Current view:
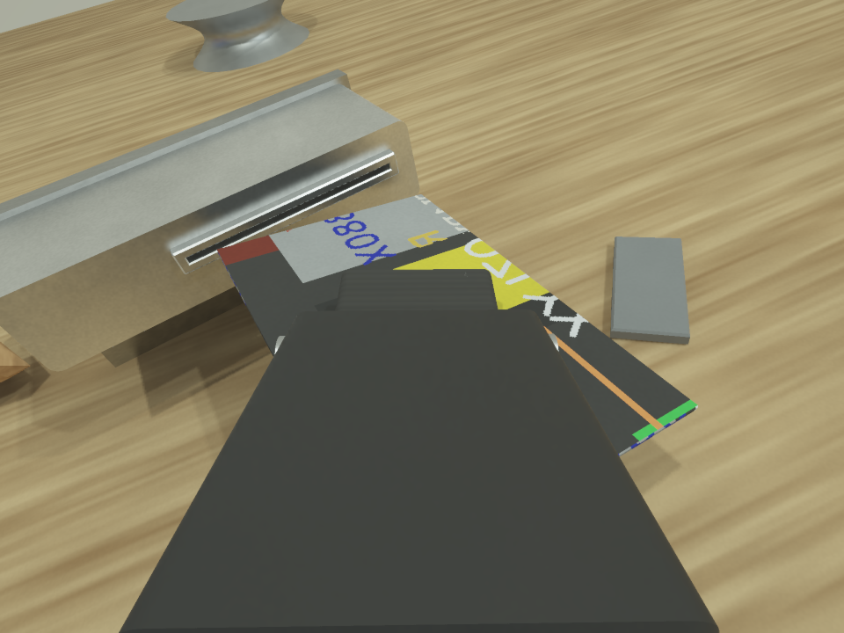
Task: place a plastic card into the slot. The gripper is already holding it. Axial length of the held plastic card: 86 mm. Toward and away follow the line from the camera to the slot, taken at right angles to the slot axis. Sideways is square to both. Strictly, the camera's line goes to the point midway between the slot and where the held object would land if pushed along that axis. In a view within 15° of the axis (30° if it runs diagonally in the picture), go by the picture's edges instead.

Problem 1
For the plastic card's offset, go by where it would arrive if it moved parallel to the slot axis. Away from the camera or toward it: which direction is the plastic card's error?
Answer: Away from the camera.

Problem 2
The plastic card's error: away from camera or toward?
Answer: Away from the camera.

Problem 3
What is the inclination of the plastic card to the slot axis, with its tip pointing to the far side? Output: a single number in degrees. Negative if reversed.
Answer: 0

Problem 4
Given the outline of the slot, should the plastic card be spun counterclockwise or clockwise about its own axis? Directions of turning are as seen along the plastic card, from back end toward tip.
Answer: Counterclockwise

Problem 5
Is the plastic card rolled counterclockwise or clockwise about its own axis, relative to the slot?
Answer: Clockwise

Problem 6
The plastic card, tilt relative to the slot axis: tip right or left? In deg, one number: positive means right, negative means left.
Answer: 0

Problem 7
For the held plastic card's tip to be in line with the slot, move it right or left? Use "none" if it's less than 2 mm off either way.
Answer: Left

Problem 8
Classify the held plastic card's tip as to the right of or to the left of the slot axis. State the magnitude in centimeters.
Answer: 0.5 cm right
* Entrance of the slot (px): (294, 211)
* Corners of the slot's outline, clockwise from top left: (189, 257), (386, 165), (388, 170), (192, 262)
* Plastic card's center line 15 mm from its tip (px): (352, 248)
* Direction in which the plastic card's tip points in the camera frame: [-0.51, -0.55, 0.66]
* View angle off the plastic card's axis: 34 deg
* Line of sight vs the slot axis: 31 deg
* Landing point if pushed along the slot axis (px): (321, 213)
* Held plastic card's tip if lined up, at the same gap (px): (300, 218)
